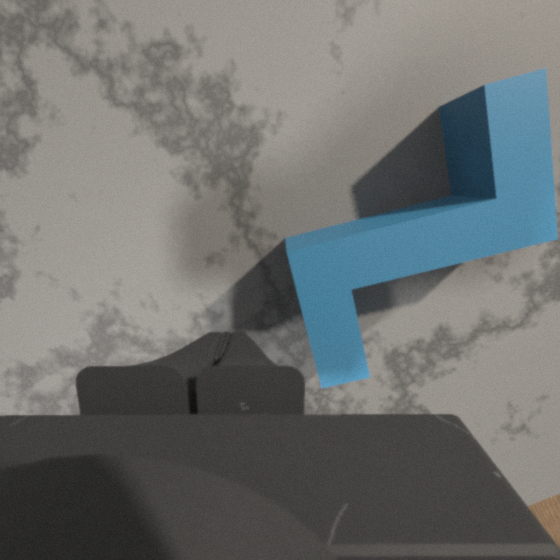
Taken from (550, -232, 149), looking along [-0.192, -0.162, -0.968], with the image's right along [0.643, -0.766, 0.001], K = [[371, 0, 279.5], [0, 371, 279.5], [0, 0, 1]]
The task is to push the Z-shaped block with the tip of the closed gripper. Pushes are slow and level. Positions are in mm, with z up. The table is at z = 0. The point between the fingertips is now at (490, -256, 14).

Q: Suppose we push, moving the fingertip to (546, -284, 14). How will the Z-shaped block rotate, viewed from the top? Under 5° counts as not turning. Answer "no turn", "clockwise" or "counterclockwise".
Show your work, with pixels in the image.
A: The push goes from (227, 346) to (378, 284).
In the image, it goes mostly right.
The center of mass is at (405, 238).
The push's line passes below the center of mass.
Pushing right, below the center of mass, turns it counterclockwise.
Answer: counterclockwise
